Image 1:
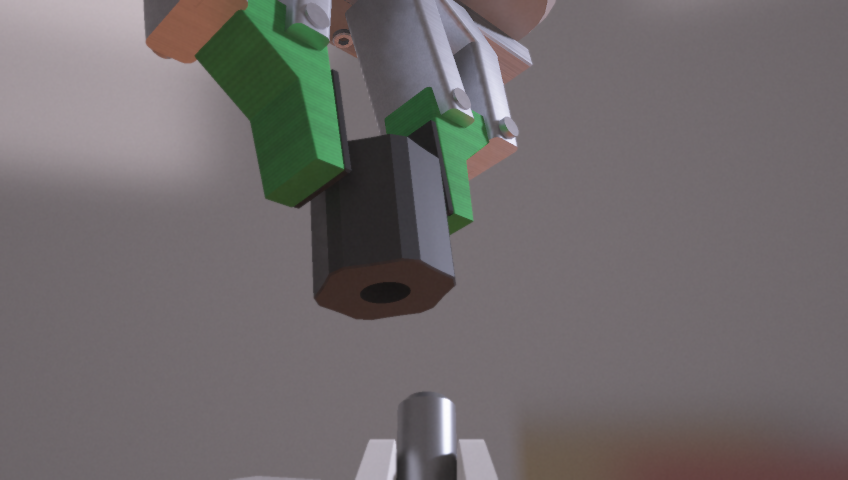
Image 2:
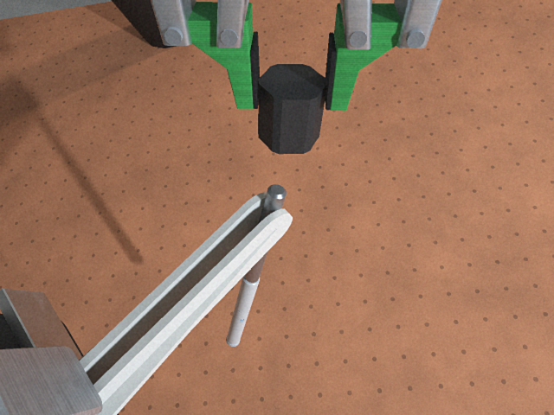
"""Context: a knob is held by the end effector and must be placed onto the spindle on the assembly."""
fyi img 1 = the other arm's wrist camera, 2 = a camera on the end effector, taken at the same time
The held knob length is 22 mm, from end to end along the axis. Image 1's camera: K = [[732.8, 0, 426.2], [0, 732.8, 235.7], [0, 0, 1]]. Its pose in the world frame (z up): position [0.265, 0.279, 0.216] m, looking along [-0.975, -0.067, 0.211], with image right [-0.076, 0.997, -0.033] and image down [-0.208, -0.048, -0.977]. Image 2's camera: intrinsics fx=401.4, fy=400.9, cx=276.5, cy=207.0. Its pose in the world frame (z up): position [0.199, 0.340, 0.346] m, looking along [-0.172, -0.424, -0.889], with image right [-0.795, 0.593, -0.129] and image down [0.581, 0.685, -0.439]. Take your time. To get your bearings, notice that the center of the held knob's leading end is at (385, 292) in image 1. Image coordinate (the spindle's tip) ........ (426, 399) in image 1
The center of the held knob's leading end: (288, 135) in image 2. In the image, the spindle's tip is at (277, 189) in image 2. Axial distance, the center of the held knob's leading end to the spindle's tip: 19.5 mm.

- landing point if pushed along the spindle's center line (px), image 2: (277, 173)
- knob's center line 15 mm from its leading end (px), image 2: (291, 99)
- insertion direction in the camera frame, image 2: [-0.20, 0.63, 0.75]
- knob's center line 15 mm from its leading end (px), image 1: (378, 208)
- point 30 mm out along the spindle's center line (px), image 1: (426, 214)
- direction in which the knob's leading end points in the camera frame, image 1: [0.10, 0.87, -0.48]
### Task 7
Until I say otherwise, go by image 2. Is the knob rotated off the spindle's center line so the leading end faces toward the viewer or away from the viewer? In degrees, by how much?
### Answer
2° away
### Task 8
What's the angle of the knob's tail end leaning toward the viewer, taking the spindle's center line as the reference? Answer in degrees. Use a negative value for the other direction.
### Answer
2
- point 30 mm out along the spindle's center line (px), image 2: (296, 127)
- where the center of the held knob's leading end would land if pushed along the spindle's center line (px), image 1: (380, 416)
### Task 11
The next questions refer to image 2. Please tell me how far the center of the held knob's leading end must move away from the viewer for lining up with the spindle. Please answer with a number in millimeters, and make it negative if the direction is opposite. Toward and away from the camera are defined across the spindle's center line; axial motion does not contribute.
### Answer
-8.3
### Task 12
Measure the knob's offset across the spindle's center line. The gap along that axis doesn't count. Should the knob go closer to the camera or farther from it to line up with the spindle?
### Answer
Closer
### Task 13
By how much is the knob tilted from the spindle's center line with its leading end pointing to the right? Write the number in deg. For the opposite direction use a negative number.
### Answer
9
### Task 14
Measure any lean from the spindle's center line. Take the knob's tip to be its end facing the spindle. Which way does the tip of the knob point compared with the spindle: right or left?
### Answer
Right
